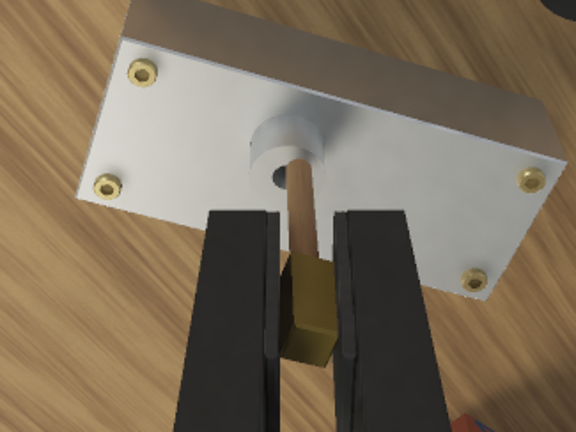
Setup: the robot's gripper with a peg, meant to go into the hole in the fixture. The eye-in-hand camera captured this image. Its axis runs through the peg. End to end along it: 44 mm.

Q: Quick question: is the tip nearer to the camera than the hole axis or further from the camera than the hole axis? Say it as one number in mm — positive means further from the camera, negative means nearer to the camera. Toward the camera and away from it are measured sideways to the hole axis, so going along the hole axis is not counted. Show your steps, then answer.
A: Tip at (298, 169), hole at (287, 177)
Gap along the axis ≈ 2.3 mm
Pushed straight in, it lands at (298, 161)
Its miss has a component of 15.2 px nearer to the camera
Scale that way ≈ 4.5 px/mm
Offset = 15.2 / 4.5 = 3.4 mm
Answer: -3.4
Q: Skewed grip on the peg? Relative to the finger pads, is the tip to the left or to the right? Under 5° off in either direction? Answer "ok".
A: ok
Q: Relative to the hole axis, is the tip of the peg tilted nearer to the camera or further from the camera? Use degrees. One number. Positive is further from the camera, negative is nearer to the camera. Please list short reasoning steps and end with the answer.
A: If it were straight, the peg would be seen about 36° from end-on
It's seen about 35° from end-on
Its tail end leans 36 - 35 = 1° nearer to the camera, so its tip points further from the camera
Answer: 1
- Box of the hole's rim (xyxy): [272, 165, 302, 189]
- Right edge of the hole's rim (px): (302, 177)
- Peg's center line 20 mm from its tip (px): (303, 240)
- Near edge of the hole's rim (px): (287, 165)
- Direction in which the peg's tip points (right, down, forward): [-0.03, -0.49, 0.87]
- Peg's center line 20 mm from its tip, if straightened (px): (301, 243)
